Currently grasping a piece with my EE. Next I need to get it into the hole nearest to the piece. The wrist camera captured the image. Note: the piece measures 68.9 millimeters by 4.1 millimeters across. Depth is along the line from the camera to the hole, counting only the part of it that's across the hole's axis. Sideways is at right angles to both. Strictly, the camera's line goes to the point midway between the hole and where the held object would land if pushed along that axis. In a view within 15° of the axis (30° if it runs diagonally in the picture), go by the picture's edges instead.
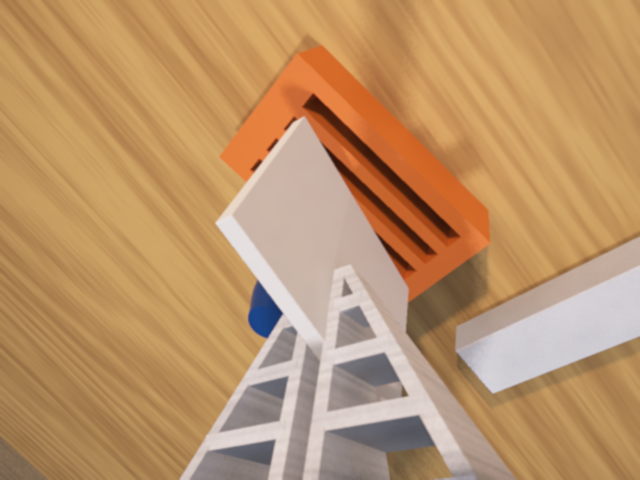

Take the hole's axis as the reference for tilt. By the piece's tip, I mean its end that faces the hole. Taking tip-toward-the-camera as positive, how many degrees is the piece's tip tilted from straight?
2.2 degrees

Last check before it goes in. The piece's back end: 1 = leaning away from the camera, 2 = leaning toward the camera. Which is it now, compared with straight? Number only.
1

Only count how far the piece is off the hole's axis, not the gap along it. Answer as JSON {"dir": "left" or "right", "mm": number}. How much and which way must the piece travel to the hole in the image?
{"dir": "left", "mm": 1}

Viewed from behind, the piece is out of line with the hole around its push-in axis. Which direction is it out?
Clockwise

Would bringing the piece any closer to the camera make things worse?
Yes

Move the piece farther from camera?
Yes

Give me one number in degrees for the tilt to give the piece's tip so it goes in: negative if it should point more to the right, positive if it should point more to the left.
-6.3°
